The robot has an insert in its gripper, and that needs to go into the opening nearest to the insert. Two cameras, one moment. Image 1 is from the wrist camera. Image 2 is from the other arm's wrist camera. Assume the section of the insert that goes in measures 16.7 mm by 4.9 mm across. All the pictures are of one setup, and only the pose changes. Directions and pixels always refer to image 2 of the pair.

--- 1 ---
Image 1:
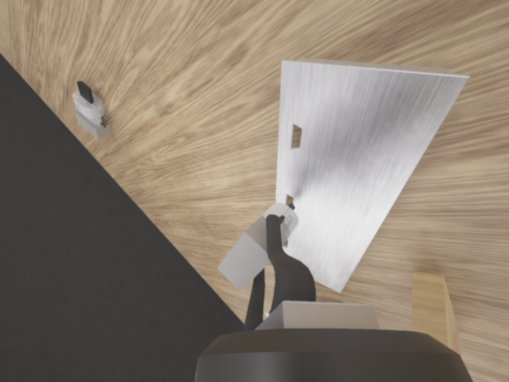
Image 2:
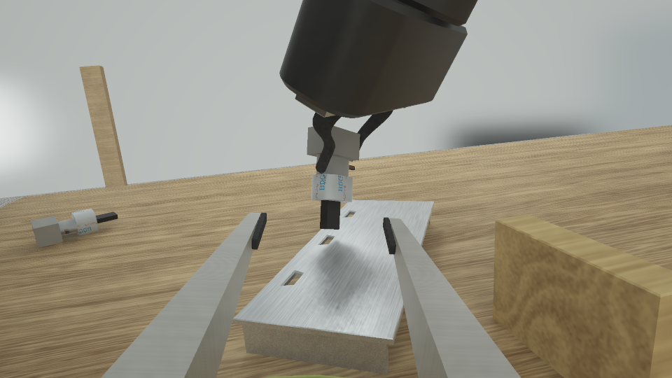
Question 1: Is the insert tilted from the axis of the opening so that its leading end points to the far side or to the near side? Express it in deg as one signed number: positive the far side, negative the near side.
-19
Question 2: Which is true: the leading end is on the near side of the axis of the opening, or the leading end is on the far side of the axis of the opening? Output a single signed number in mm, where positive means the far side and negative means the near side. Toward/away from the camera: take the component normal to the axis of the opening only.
-1.0
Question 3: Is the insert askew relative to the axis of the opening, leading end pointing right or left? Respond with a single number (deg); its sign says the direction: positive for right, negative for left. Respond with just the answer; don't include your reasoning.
-7
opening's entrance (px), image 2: [327, 239]

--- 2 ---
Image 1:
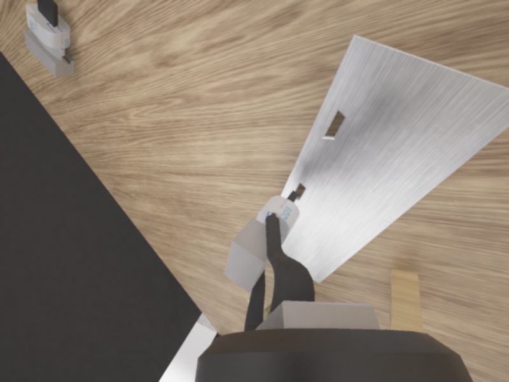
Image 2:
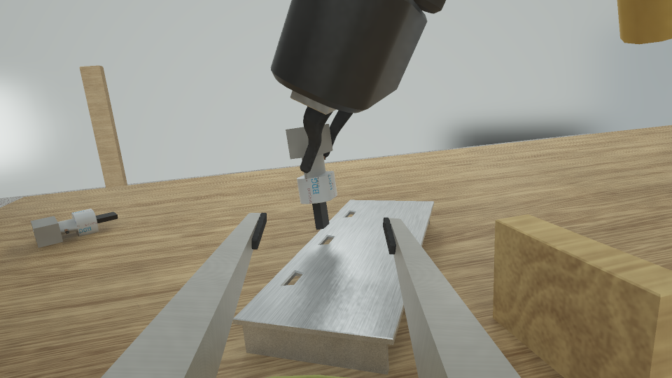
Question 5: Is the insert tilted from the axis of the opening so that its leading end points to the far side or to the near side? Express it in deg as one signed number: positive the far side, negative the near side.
-5
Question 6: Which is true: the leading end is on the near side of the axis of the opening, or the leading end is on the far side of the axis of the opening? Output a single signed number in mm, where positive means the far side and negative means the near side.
0.9
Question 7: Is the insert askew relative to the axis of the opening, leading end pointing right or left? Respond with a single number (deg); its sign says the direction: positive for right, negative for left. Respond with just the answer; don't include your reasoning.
4
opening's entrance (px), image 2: [327, 239]

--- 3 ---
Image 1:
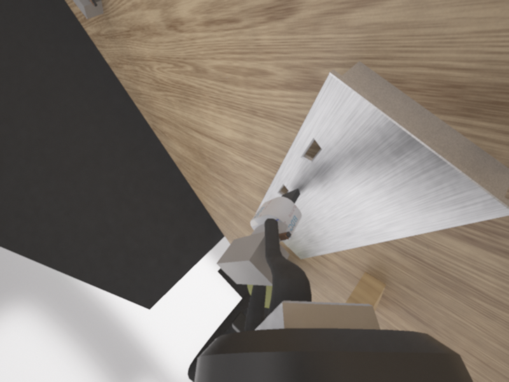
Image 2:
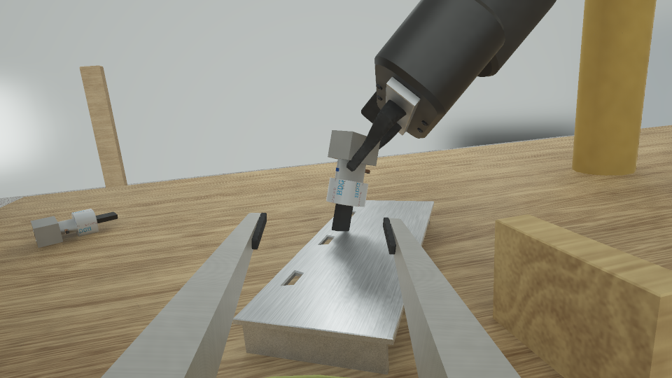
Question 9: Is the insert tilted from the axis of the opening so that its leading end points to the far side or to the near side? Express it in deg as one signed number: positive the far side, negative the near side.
-13
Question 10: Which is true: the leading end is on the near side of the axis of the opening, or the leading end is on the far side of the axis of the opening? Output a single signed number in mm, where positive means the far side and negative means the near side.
9.4
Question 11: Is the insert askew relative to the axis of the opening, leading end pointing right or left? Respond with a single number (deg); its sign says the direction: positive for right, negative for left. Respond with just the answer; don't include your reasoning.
-14
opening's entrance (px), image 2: [327, 239]

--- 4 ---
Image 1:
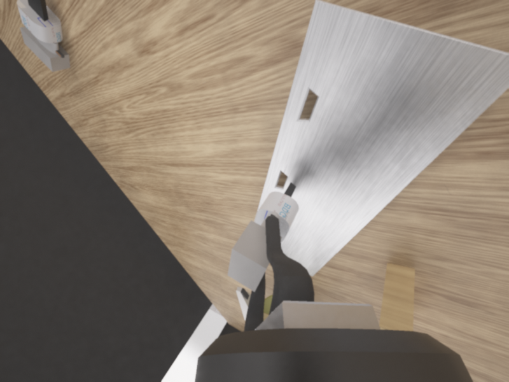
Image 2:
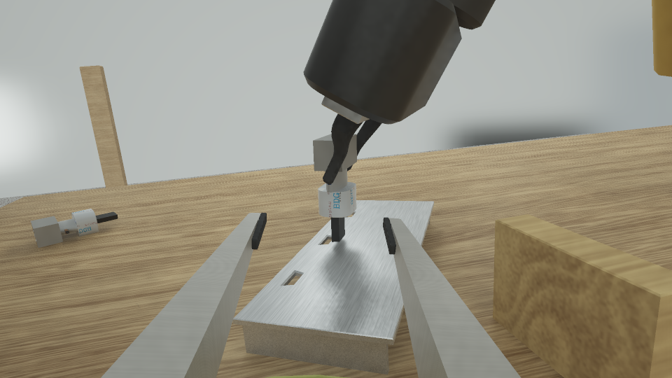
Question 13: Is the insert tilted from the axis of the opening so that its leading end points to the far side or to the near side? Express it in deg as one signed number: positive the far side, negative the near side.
0
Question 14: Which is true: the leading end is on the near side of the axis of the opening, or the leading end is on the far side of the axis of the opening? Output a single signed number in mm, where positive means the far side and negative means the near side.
-4.8
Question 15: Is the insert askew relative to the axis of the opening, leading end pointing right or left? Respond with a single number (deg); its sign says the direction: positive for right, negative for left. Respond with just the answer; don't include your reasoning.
-2
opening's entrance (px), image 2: [327, 239]

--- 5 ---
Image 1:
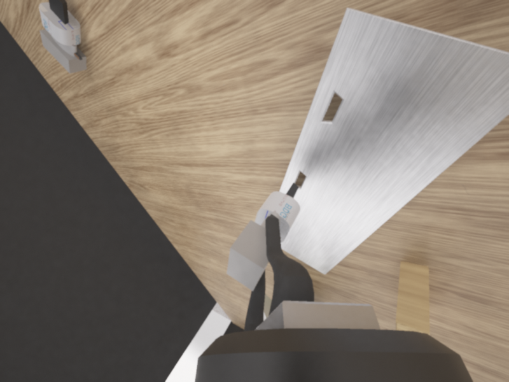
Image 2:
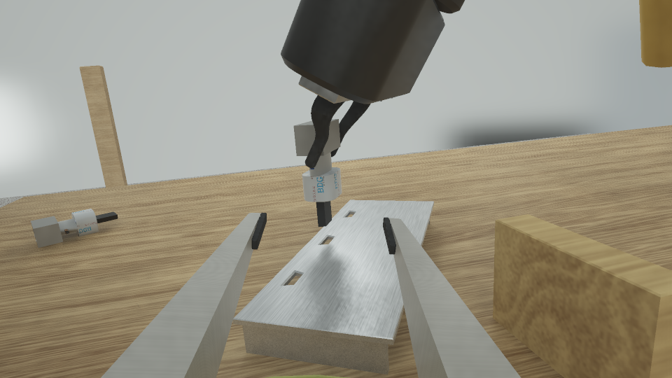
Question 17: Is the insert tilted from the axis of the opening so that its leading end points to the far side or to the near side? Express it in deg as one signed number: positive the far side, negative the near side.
0
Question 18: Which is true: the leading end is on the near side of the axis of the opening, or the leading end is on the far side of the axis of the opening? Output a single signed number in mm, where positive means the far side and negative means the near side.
0.0
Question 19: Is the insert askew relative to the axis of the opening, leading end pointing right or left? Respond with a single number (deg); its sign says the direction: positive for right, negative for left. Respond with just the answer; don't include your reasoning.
0
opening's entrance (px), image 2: [327, 239]

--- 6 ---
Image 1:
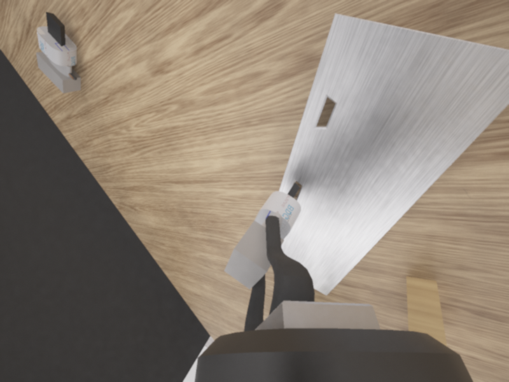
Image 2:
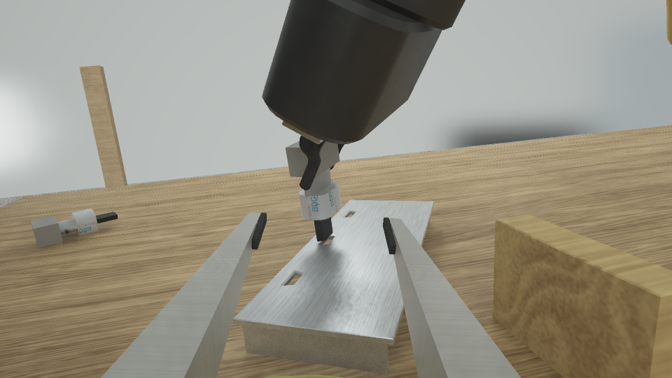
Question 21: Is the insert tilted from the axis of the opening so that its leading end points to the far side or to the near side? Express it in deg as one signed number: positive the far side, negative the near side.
5
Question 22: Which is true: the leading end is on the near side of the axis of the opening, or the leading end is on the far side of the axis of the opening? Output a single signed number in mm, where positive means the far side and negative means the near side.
2.0
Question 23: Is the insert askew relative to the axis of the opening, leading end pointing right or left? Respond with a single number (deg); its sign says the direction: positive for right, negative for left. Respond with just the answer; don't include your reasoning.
3
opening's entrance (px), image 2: [327, 239]
